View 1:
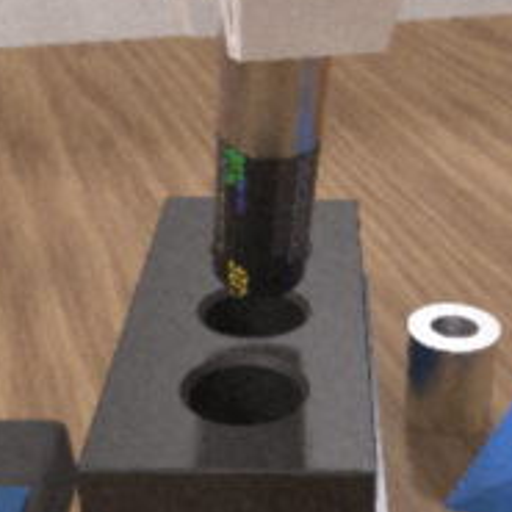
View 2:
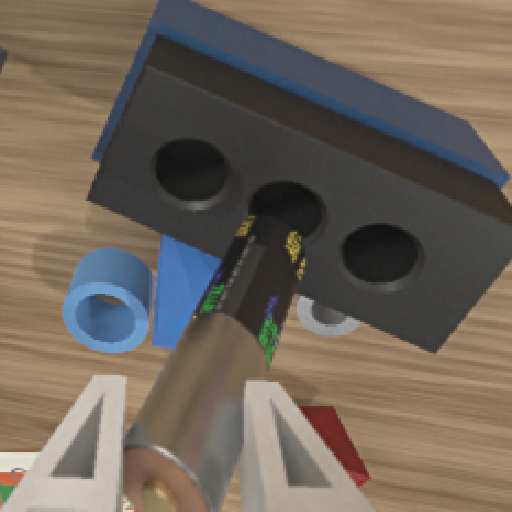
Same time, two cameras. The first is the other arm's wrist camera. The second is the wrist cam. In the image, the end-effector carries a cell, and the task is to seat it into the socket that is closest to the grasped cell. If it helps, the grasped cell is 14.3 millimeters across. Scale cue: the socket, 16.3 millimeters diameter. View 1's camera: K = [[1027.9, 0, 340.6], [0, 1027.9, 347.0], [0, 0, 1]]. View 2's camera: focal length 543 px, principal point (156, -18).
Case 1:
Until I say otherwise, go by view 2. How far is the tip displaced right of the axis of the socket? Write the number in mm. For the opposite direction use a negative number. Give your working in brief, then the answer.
Tip at (271, 246), socket at (285, 216)
Gap along the axis ≈ 9.6 mm
Pushed straight in, it lands at (268, 214)
Its miss has a component of 16.4 px left
Scale that way ≈ 4.58 px/mm
Offset = 16.4 / 4.58 = 3.6 mm
Final answer: -3.6
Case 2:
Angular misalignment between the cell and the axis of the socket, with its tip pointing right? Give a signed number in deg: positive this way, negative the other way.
19
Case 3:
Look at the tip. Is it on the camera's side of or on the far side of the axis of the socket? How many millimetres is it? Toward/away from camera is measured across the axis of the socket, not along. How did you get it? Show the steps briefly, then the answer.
View 2: tip at (271, 246), socket at (285, 216)
View 1: tip at (259, 266), socket at (253, 310)
Let g be the gap along the axis, d the offset away from view 2's camera, and s the offset to the right in view 2
s ≈ -3.6 mm
In view 2 it looks 5.4 mm out along the axis: 0.64 g + 0.77 d + 0.02 s = 5.4
In view 1 it looks 0.9 mm across the axis (right is positive): 0.89 d - 0.46 s = 0.9
Solving: g = 9.6 mm, d = -0.8 mm
Final answer: camera's side, 0.8 mm
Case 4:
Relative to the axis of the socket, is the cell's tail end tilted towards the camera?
yes
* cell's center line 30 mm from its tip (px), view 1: (271, 107)
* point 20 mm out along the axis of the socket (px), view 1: (251, 194)
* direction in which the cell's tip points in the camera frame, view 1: [-0.12, 0.64, 0.76]
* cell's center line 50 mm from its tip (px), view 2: (161, 495)
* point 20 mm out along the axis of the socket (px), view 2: (294, 290)
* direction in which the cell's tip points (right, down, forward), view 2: [0.46, -0.21, 0.86]
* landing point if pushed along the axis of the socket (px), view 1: (260, 320)
